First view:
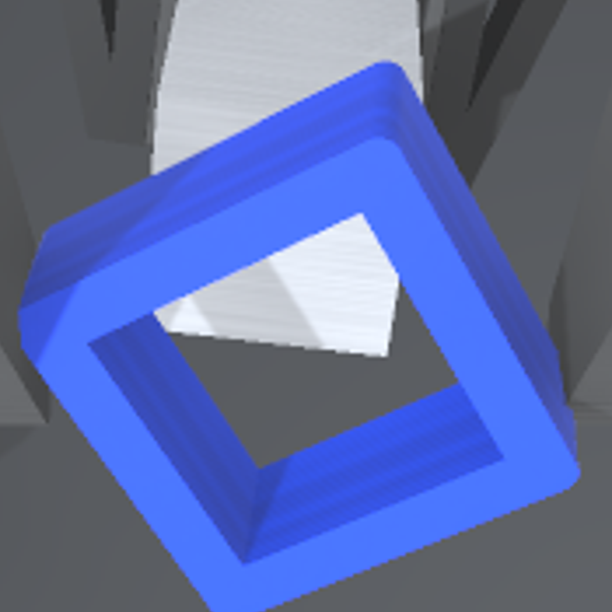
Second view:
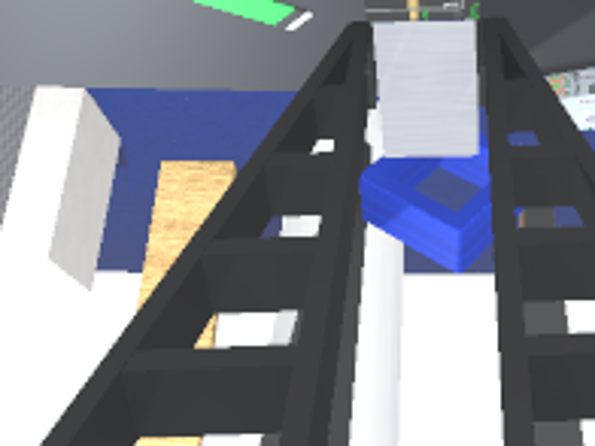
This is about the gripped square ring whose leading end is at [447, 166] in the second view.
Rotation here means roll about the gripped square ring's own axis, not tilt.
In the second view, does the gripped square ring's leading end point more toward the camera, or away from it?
toward
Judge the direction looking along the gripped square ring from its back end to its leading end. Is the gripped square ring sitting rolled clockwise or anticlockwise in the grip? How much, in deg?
29 deg anticlockwise
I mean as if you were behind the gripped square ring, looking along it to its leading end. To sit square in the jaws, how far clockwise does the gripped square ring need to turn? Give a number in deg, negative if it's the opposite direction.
29
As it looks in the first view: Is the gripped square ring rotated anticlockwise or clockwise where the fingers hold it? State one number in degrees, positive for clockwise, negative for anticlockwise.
-29
